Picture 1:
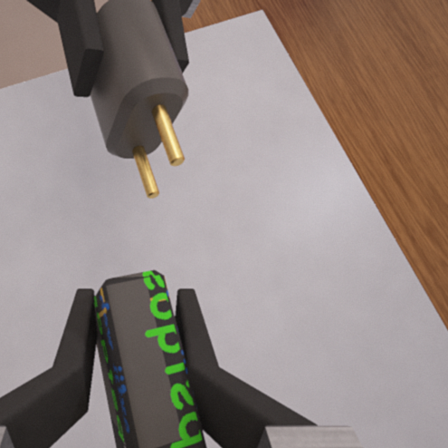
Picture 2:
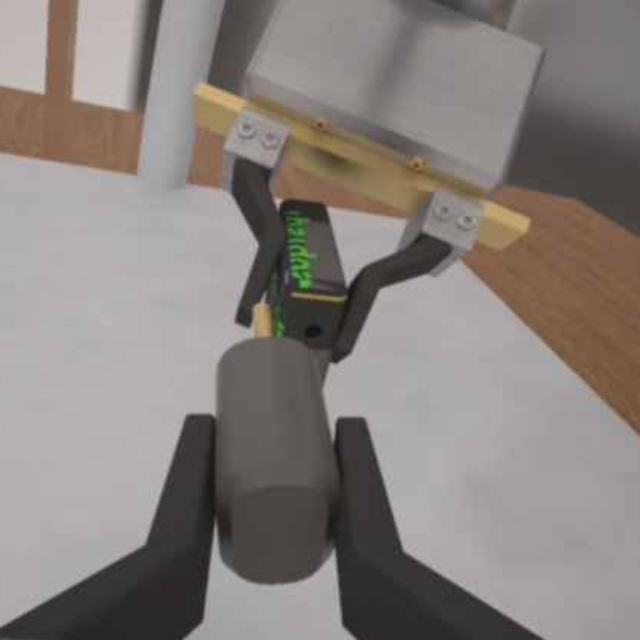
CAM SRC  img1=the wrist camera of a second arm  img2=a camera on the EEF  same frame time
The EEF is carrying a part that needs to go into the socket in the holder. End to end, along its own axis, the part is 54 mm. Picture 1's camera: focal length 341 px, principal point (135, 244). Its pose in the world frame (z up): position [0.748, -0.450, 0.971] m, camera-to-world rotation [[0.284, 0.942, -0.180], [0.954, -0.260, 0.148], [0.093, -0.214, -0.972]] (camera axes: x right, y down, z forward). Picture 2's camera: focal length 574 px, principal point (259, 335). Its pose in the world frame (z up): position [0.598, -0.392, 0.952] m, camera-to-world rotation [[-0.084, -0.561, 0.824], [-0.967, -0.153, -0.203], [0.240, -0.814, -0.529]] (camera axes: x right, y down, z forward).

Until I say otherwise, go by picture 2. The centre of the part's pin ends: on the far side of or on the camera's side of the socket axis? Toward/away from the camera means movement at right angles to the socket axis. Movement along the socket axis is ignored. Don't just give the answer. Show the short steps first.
Picture 2: tip at (261, 339), socket at (307, 357)
Picture 1: tip at (164, 181), socket at (114, 289)
Let g be the gap along the axis, d the offset away from picture 2's camera, and s the offset to the right in picture 2
s ≈ -12.2 mm
In picture 2 it looks -5.7 mm out along the axis: 0.62 g + 0.78 d + 0.04 s = -5.7
In picture 1 it looks 28.1 mm out along the axis: 0.99 g - 0.11 d + 0.05 s = 28.1
Solving: g = 26.0 mm, d = -27.3 mm
Answer: Camera's side
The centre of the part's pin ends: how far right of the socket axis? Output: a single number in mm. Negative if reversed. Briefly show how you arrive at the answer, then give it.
Tip at (261, 339), socket at (307, 357)
Gap along the axis ≈ 25.8 mm
Pushed straight in, it lands at (260, 285)
Its miss has a component of 41.1 px left
Scale that way ≈ 3.37 px/mm
Offset = 41.1 / 3.37 = 12.2 mm
Answer: -12.2
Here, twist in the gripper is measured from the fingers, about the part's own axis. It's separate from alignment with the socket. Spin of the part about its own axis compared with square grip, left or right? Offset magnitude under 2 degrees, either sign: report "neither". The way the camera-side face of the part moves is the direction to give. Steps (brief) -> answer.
Across its tip, its midline runs from (253, 340) to (270, 339)
Square in the fingers, that would run from (253, 340) to (270, 339)
So it's rolled about 0°
Answer: neither
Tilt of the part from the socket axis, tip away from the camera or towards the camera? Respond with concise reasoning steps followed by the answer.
If it were straight, the part would be seen about 36° from end-on
It's seen about 40° from end-on
Its rear end leans 40 - 36 = 4° away from the camera, so its tip points towards the camera
Answer: Towards
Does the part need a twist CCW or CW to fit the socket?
It needs an 8° twist CW.
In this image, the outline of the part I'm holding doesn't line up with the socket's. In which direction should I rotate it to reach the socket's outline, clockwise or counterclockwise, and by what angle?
Clockwise, 8°.
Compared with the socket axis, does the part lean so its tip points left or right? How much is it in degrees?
2 degrees left
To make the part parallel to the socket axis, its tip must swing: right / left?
Right
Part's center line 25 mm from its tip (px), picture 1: (141, 112)
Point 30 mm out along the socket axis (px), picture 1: (96, 206)
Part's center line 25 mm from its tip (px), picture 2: (268, 414)
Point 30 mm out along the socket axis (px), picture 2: (315, 426)
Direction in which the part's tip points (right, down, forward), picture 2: [-0.05, -0.63, 0.77]
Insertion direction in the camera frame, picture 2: [-0.01, -0.58, 0.81]
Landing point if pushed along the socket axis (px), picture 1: (186, 264)
